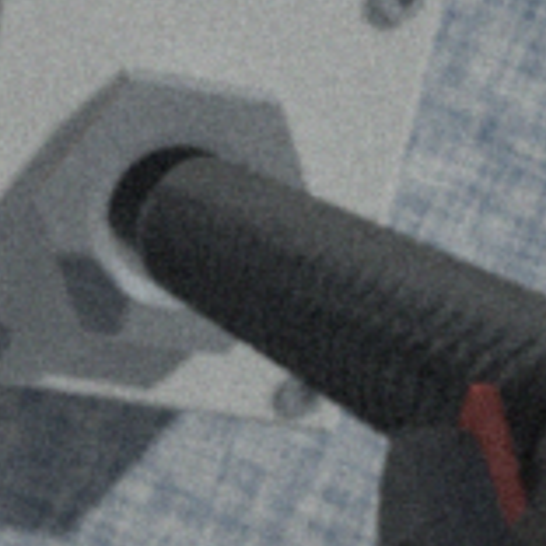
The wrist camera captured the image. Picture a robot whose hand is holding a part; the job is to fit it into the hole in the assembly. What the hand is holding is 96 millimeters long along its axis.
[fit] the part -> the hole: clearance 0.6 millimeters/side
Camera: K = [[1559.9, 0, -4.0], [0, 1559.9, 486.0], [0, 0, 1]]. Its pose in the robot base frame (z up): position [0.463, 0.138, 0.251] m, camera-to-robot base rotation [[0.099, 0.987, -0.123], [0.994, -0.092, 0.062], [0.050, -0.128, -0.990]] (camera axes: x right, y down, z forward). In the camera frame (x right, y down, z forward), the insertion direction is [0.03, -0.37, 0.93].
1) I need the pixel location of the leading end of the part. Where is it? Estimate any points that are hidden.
[201, 228]
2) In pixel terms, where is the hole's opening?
[178, 221]
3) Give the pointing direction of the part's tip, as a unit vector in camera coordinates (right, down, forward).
[-0.31, -0.37, 0.88]
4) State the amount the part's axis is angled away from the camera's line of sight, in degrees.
29°
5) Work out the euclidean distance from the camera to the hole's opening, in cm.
18.8 cm
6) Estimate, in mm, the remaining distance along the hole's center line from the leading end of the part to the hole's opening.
Hard to tell when looking along the axis: probably 13 to 33 mm. A look from the side would settle it.
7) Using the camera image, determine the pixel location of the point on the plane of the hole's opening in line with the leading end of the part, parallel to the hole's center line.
[187, 196]
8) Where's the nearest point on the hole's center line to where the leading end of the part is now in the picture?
[191, 254]
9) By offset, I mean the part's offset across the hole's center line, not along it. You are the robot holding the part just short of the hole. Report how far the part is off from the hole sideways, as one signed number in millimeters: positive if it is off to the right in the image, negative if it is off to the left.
+0.9 mm
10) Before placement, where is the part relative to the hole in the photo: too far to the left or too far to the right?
It's too far to the right.
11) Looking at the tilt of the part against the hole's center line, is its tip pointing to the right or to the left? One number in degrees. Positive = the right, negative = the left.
-20
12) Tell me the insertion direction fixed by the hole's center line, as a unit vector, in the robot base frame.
[-0.47, 0.12, -0.87]
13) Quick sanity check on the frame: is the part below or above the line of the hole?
Above
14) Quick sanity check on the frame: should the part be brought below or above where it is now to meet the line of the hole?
Below
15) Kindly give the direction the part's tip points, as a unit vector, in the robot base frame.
[-0.51, -0.22, -0.83]
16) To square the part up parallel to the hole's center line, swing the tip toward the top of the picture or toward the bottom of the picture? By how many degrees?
down, 1°
